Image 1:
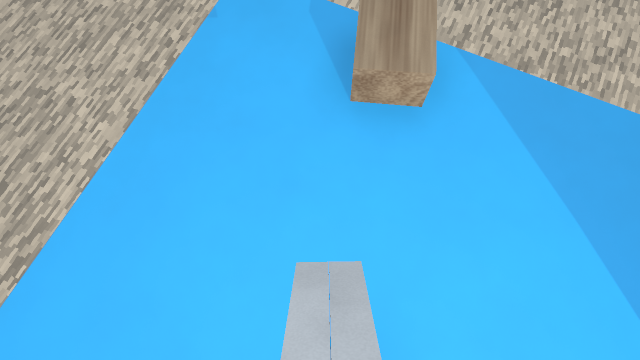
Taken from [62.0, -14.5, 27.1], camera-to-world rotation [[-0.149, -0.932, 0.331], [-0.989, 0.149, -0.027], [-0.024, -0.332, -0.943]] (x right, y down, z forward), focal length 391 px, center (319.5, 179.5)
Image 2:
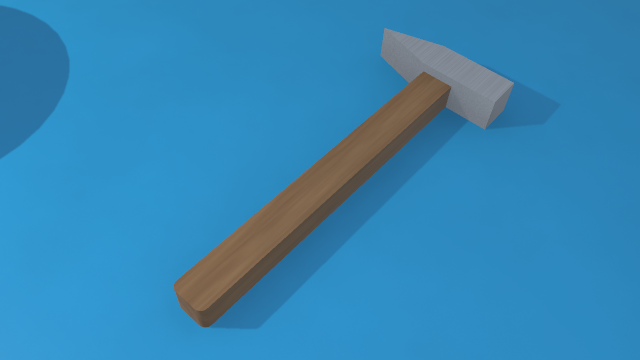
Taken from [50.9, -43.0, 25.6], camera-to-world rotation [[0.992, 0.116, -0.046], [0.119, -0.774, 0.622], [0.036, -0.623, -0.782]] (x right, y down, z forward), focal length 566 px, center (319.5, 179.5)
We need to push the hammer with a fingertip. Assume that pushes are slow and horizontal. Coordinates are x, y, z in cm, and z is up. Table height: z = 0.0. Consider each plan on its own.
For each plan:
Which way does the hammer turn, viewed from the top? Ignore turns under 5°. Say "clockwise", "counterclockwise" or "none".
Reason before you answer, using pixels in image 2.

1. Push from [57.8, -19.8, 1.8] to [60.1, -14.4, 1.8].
Center of mass: [436, 90]
Path: [472, 139] to [503, 81]
Looking along the push, its line passes 3.5 cm right of the center of mass.
Pushing on the right turns it counterclockwise.
Answer: counterclockwise

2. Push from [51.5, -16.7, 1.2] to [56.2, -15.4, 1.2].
Center of mass: [436, 90]
Path: [366, 97] to [440, 91]
Looking along the push, its line passes 0.2 cm right of the center of mass.
The fingertip meets that side 50° from head-on, so it slides along it, and the force ends up right of the center of mass.
That turns it counterclockwise.
Answer: counterclockwise

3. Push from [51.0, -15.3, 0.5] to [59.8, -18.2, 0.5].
Center of mass: [436, 90]
Path: [358, 90] to [498, 137]
Looking along the push, its line passes 1.6 cm right of the center of mass.
Pushing on the right turns it counterclockwise.
Answer: counterclockwise
